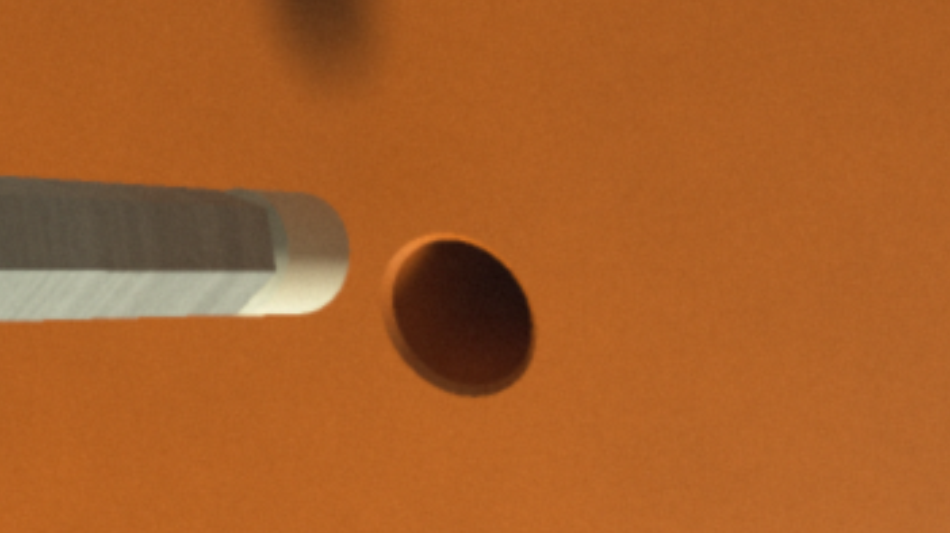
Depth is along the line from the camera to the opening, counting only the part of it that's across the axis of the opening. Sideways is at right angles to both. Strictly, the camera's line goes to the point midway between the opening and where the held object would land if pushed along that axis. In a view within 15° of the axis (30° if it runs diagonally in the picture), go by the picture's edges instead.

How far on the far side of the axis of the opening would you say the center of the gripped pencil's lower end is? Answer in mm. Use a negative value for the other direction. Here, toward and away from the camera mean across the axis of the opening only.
1.9
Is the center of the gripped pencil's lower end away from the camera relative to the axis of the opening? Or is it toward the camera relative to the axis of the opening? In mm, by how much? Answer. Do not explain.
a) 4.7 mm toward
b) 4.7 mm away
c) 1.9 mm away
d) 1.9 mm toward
c
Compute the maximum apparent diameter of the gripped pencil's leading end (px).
90 px
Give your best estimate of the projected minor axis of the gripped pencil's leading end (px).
75 px
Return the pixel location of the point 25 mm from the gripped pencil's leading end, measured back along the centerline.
(60, 248)
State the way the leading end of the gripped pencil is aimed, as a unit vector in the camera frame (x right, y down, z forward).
[0.57, 0.00, 0.82]
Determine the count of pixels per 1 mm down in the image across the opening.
14.5
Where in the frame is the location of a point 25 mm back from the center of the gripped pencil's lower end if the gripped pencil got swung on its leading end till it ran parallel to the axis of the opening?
(76, 402)
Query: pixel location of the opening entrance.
(456, 316)
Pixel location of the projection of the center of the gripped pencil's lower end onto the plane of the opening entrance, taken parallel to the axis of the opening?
(359, 219)
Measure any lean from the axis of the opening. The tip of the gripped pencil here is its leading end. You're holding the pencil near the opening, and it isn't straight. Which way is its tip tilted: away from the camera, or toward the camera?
away
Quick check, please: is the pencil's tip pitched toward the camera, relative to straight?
No
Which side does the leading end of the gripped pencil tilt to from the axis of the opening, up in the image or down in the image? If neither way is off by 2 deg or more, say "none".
Down
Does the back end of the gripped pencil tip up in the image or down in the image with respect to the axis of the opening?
Up
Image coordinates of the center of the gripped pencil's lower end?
(307, 253)
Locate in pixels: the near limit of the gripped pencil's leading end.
(340, 231)
